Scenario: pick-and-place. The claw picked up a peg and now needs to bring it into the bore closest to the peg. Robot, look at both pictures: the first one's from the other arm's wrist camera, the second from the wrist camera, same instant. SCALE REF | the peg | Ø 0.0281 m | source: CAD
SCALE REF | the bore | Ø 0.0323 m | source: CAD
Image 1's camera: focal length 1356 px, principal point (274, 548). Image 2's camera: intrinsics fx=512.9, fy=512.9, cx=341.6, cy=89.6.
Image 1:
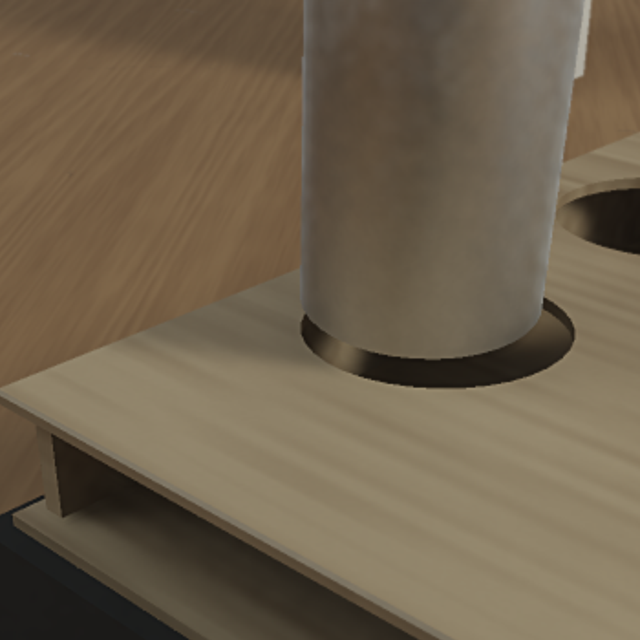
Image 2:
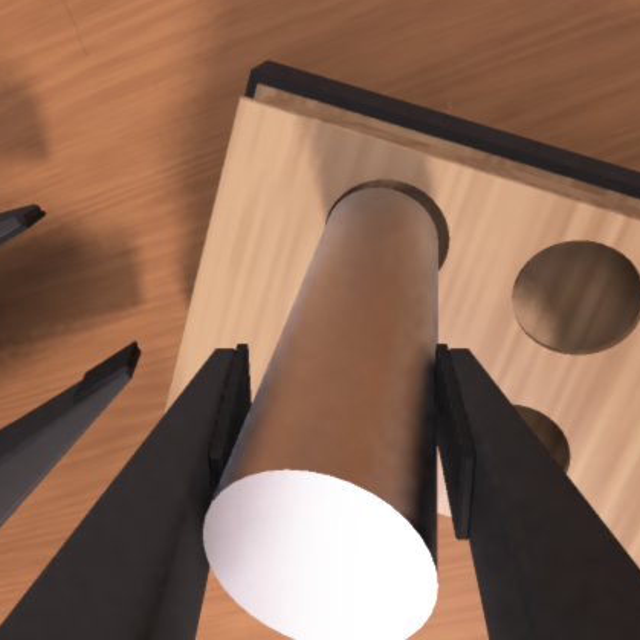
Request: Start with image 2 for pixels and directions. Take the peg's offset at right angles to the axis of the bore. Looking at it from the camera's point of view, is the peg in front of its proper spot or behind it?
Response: front

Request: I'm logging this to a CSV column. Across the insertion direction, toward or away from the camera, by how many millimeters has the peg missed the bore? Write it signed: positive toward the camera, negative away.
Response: 1.7

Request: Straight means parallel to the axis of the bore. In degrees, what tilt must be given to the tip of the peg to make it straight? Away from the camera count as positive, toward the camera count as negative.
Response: +4°

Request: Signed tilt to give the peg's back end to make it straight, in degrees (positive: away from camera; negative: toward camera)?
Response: -4°

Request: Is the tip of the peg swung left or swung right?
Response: It's swung right.

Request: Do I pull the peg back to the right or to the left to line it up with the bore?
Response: right

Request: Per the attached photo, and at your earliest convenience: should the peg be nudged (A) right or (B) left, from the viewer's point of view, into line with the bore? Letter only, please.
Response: A

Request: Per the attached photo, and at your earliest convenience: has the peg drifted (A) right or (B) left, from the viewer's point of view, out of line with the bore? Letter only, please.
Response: B
